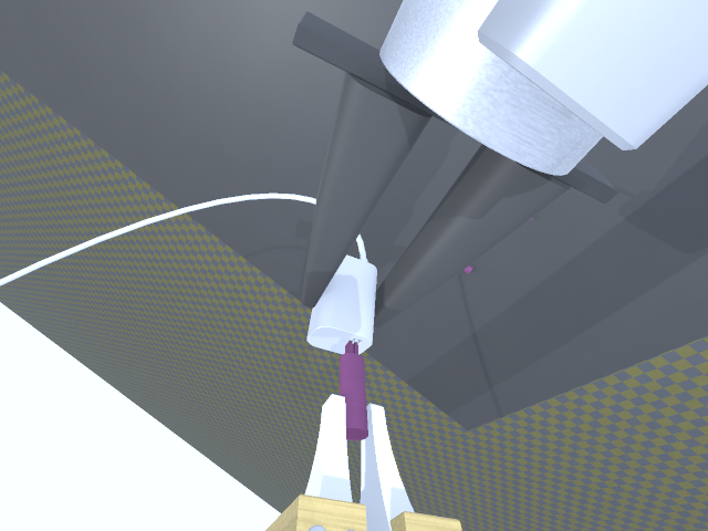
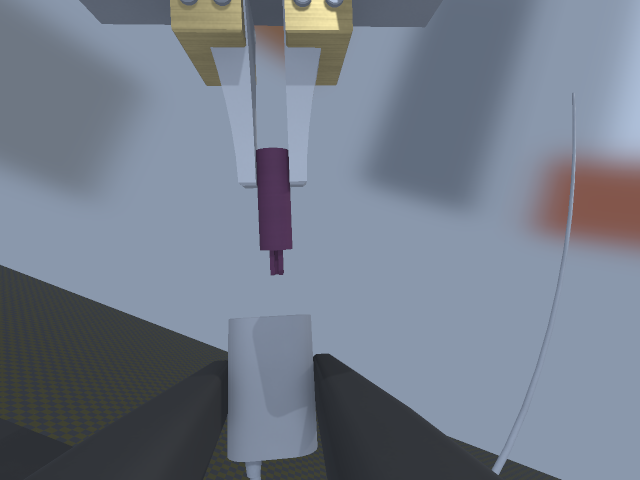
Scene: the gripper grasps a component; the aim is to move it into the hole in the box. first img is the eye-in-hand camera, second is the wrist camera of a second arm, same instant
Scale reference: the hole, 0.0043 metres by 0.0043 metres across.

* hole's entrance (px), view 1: (356, 341)
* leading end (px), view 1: (351, 344)
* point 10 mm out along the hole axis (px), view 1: (354, 361)
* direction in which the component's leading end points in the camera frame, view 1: [-0.02, -0.62, 0.78]
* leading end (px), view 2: (277, 274)
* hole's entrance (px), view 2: (252, 317)
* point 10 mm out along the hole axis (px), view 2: (251, 288)
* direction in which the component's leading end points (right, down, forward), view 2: [0.04, 1.00, 0.04]
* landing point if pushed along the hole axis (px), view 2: (278, 314)
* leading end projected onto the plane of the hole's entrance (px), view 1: (354, 317)

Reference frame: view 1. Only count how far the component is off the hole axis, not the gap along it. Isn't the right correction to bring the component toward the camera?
No

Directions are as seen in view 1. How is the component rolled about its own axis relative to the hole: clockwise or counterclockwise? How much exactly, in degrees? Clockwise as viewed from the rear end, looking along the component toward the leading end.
Hard to tell from this view: probably between 32 degrees clockwise and 22 degrees counterclockwise. A closer look or another angle would help.

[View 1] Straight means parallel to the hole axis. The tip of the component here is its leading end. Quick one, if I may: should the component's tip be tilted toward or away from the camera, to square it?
Toward

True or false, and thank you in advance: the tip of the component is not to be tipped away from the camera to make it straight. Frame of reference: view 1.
True

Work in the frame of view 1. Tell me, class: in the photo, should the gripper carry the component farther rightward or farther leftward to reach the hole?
It should carry it farther rightward.

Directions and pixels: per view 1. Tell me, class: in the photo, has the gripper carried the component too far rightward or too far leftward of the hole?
It has carried it too far leftward.

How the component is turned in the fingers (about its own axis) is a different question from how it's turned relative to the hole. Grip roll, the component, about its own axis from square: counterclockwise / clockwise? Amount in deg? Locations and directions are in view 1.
Can't tell exactly from this view: somewhere between 29 degrees clockwise and 25 degrees counterclockwise. I'd look again from closer, or from another side.

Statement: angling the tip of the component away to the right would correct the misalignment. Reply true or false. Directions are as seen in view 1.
true

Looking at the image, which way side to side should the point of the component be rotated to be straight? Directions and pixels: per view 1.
Right
